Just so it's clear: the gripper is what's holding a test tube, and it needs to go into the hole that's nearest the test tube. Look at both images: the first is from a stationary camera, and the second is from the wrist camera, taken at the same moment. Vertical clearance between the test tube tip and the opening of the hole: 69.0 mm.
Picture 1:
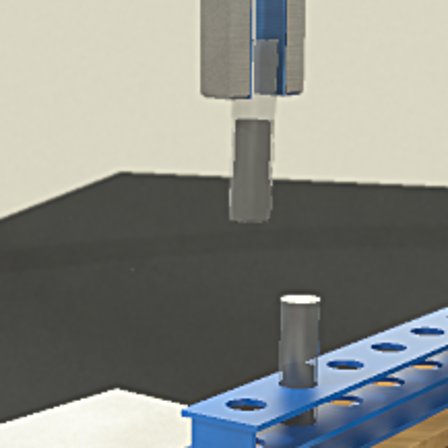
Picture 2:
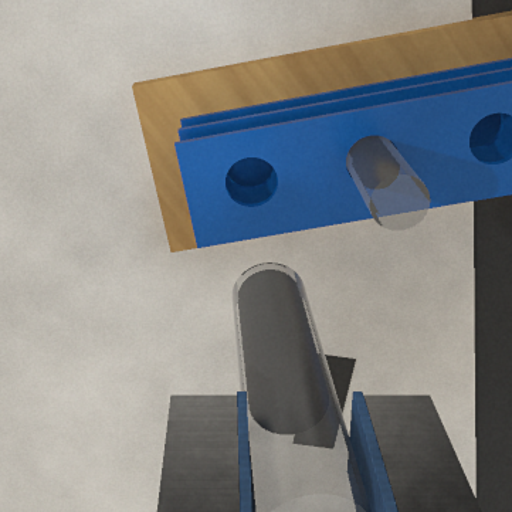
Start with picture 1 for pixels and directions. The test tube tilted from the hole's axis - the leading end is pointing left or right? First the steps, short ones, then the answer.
Leading end at x=249, y=220
50 mm back along its center line: x=255, y=75
If it were straight, that would be at x=251, y=75
The difference has a component of 3.9 px right
At about 2.86 px/mm, that's 3.9 / 2.86 = 1.4 mm
Its rear end leans asin(1.4 / 50) = 2° that way, so its leading end points left
Answer: Left

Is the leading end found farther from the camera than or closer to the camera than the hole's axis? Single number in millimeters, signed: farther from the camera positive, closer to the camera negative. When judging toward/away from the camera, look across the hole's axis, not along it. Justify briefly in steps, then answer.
Picture 1: leading end at x=249, y=220, hole at x=246, y=404
Picture 2: leading end at x=268, y=293, hole at x=251, y=182
Let g be the gap along the axis, d the offset away from picture 1's camera, and s the offset to the right in picture 1
s ≈ 0.3 mm
In picture 1 it looks 66.5 mm out along the axis: 0.96 g + 0.28 d = 66.5
In picture 2 it looks 1.0 mm across the axis (right is positive): 0.78 d + 0.62 s = 1.0
Solving: g = 69.0 mm, d = 1.0 mm
Answer: 1.0

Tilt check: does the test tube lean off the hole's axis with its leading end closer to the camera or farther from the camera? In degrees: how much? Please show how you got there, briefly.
If it were straight, the test tube would be seen about 81° from end-on
It's seen about 82° from end-on
Its rear end leans 82 - 81 = 1° farther from the camera, so its leading end points closer to the camera
Answer: Closer, 1 deg
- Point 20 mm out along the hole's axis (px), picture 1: x=247, y=353
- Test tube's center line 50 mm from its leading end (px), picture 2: x=302, y=472
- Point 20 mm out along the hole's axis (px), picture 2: x=254, y=207
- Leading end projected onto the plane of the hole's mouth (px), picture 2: x=254, y=180
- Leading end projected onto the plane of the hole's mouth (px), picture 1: x=247, y=403

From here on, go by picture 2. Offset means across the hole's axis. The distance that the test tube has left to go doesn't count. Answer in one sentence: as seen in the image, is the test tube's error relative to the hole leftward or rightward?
Its error is rightward.

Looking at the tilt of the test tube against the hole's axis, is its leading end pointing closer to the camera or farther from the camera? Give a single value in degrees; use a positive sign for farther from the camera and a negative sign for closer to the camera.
0

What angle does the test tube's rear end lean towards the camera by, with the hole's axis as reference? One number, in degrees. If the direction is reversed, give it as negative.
0
